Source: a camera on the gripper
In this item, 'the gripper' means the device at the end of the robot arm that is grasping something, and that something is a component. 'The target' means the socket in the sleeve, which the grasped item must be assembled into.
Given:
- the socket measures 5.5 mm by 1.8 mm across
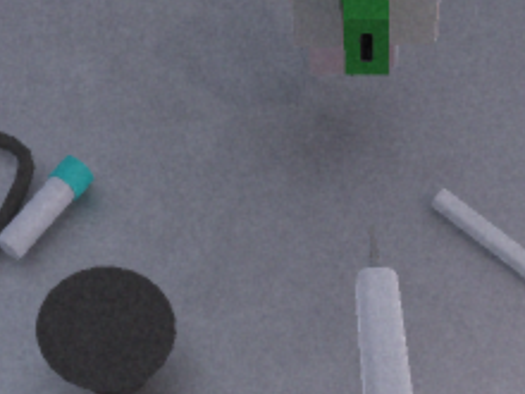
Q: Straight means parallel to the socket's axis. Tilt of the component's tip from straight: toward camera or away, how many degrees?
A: Away, 16°
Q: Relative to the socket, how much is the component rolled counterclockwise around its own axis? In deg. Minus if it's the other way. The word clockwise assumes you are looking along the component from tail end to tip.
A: -2
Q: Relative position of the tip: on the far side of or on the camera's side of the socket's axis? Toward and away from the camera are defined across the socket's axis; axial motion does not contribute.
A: Far side
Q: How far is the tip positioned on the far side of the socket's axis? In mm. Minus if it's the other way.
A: 6
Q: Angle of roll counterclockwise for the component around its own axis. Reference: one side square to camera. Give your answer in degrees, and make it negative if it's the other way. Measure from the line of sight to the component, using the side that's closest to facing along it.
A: -7
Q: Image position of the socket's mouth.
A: x=366, y=48
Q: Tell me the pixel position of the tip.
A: x=371, y=237
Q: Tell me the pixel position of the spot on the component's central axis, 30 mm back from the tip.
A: x=382, y=350
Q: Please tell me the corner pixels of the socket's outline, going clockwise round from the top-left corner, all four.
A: x=361, y=34, x=371, y=34, x=371, y=60, x=361, y=61
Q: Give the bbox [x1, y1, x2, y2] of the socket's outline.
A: [361, 34, 371, 61]
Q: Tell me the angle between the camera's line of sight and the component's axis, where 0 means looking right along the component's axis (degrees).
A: 31°
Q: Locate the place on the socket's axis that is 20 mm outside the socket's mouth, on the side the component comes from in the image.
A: x=369, y=127
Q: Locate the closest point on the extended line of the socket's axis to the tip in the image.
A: x=373, y=211
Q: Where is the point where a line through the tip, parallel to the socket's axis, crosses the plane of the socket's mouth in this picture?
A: x=365, y=76
